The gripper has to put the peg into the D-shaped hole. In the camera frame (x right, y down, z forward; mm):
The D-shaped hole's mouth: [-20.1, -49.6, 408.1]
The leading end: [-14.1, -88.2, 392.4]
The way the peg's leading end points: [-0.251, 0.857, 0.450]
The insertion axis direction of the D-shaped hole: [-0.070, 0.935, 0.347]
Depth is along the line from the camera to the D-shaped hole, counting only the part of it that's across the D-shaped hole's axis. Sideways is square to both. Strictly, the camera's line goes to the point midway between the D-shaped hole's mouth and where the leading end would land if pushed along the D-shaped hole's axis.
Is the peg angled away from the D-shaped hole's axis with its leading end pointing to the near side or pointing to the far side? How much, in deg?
8° to the far side
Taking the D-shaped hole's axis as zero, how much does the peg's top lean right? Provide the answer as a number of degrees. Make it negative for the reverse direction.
+10
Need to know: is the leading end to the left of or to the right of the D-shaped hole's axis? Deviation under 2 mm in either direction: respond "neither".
right
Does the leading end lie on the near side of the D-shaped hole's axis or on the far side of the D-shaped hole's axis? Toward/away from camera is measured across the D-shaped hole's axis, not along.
near side
